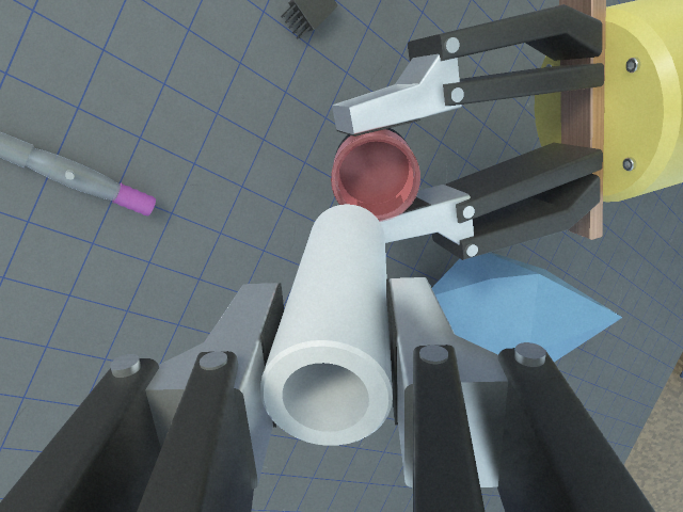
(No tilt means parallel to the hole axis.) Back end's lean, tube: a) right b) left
b
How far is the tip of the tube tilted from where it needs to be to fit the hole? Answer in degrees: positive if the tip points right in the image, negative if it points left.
+2°
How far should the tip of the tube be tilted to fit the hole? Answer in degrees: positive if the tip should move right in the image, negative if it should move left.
-2°
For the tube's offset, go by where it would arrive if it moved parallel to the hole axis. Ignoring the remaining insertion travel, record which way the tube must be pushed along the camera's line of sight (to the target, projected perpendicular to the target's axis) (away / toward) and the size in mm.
Toward, 17.8 mm
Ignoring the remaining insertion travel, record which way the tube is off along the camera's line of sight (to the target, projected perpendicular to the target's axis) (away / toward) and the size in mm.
Away, 17.8 mm
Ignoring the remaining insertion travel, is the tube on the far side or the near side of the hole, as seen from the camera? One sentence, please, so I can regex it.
It is on the far side.
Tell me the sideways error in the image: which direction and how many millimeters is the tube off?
Left, 9.8 mm
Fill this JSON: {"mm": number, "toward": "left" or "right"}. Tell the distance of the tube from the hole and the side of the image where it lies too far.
{"mm": 9.8, "toward": "left"}
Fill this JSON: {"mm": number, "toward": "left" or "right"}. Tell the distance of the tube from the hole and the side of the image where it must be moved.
{"mm": 9.8, "toward": "right"}
